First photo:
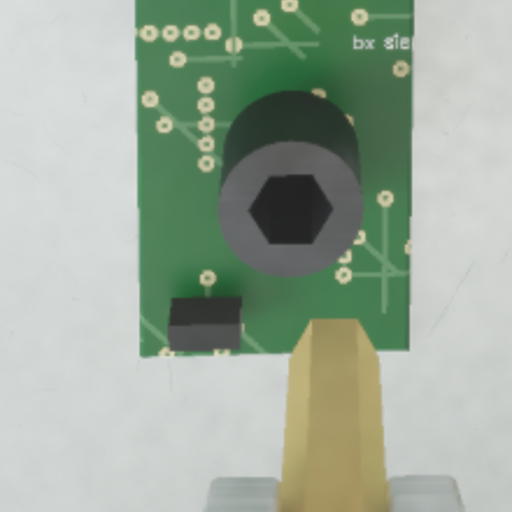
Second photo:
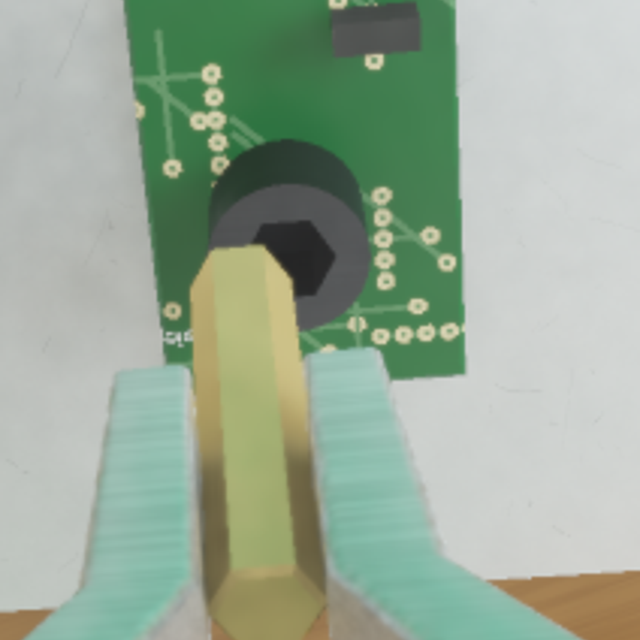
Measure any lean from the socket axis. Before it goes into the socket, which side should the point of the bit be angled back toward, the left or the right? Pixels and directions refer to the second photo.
It should be angled back toward the right.
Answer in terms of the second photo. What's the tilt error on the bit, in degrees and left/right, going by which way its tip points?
2° left
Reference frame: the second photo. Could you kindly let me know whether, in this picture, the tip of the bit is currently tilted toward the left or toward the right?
The tip is tilted toward the left.
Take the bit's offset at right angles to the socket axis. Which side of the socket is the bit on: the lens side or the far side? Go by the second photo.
the lens side
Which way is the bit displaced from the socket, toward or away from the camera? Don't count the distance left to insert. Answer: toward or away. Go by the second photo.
toward
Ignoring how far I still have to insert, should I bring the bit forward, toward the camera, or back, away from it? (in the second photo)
I should bring it back.
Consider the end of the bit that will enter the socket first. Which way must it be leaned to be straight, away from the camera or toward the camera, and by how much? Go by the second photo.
Away from the camera, 8°
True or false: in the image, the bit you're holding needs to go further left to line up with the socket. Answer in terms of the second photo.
False
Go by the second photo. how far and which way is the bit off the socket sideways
4.3 mm left
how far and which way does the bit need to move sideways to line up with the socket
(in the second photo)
4.3 mm right
